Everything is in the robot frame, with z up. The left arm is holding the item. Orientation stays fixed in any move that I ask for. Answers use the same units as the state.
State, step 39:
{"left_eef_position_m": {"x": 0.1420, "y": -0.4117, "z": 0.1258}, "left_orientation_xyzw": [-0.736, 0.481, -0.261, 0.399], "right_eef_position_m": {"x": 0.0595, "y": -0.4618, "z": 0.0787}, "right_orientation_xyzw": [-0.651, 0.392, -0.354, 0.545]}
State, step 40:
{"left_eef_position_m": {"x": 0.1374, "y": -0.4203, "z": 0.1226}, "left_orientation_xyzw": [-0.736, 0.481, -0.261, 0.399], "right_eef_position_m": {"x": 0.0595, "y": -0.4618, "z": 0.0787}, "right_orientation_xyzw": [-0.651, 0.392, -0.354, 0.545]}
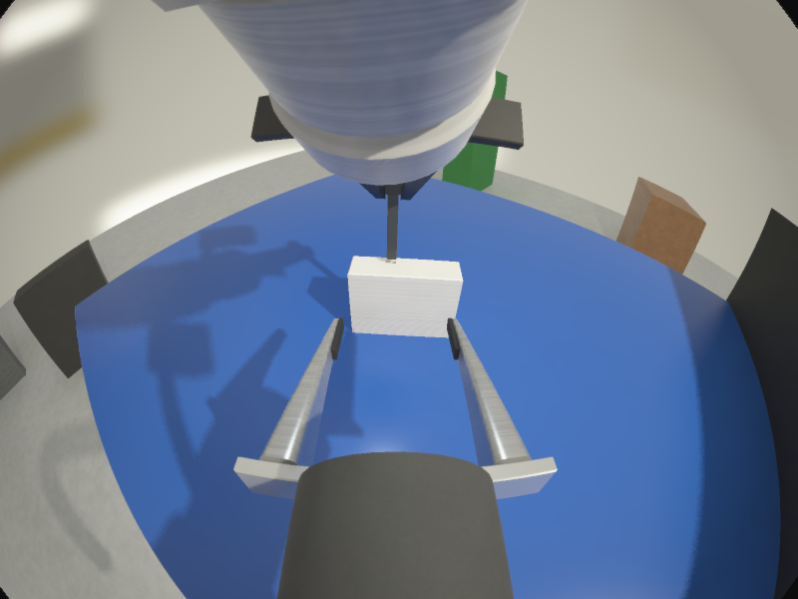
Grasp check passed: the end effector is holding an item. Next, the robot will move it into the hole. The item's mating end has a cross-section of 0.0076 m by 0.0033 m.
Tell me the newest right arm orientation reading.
[-0.651, 0.392, -0.354, 0.545]
